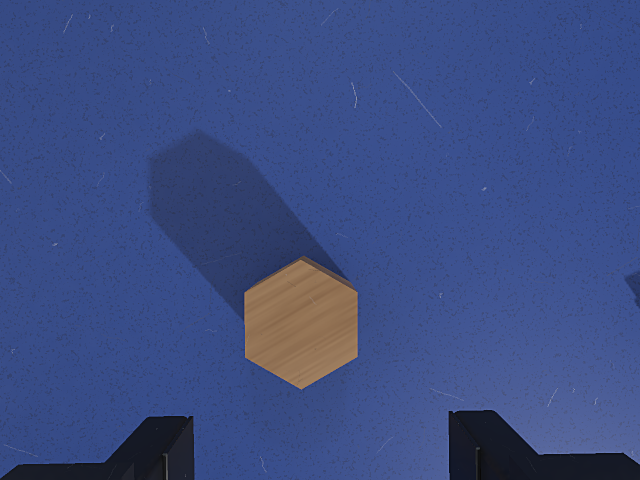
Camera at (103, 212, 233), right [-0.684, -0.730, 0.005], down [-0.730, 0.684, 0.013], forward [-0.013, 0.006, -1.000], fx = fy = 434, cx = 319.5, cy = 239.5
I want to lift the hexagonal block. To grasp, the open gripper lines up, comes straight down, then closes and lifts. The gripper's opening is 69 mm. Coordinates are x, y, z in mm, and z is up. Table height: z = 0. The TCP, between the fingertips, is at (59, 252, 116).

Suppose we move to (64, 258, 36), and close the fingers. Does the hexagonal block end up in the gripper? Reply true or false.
true

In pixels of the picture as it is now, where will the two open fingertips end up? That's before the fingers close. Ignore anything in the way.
(227, 366) and (378, 363)

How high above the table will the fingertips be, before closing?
36 mm

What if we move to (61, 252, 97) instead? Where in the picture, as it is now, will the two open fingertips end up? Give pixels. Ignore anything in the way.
(207, 422) and (425, 418)

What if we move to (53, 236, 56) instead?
(275, 365) and (443, 362)

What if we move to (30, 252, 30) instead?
(288, 407) and (434, 404)

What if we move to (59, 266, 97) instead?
(179, 458) and (398, 454)

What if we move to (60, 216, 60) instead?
(299, 322) and (470, 319)

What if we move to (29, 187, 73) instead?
(410, 335) and (596, 332)
